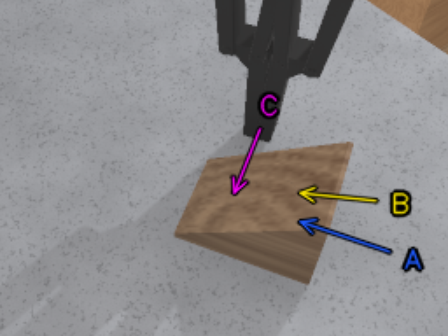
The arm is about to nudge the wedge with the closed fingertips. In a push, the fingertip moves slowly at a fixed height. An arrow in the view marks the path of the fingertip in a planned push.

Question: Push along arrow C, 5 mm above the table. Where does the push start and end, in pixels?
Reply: From [260, 128] to [234, 192]

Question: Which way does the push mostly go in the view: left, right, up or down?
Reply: down

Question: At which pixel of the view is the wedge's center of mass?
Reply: [278, 207]

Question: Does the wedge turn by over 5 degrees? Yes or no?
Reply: Yes
